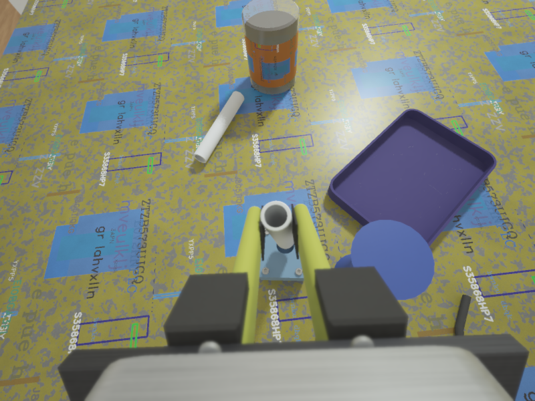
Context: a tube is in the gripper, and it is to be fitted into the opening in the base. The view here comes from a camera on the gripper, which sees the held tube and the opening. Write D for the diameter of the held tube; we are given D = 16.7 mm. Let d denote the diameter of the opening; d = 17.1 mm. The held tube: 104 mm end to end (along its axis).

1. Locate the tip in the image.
x=285, y=239

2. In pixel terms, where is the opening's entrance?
x=285, y=244

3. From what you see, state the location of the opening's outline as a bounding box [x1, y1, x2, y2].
[276, 236, 294, 253]

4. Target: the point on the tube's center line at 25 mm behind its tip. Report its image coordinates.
x=283, y=235

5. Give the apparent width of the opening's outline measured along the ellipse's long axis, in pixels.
18

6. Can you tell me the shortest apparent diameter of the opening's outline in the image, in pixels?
17

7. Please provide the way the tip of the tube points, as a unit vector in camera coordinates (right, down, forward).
[0.11, 0.26, 0.96]

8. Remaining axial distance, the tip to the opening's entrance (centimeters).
Unclear from this far: about 0.3 to 3 cm. A closer look would help.

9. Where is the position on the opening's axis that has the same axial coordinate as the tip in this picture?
x=285, y=241

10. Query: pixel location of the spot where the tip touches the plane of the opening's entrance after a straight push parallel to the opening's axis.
x=285, y=243

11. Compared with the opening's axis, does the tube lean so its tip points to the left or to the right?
Right

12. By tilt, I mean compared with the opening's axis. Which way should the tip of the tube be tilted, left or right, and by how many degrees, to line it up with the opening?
Left, 3 degrees

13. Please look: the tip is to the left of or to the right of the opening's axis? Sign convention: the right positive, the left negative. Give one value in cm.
0.0

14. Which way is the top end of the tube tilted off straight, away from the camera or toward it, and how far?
Toward the camera, 10 degrees

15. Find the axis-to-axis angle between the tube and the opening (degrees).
10
